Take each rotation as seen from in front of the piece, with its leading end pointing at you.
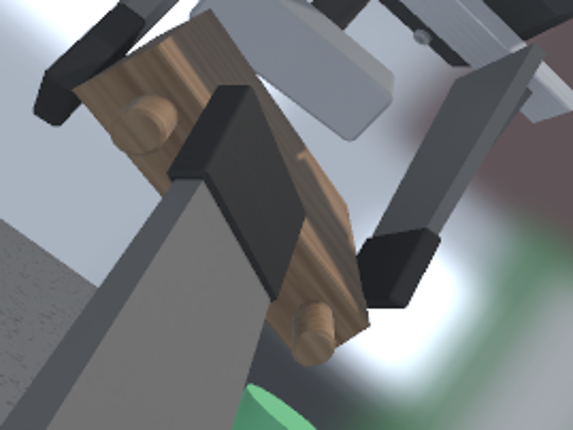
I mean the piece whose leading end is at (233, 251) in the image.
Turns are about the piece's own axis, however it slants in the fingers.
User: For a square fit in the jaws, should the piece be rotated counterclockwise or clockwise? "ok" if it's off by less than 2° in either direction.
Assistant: counterclockwise

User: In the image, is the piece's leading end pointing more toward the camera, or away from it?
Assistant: toward
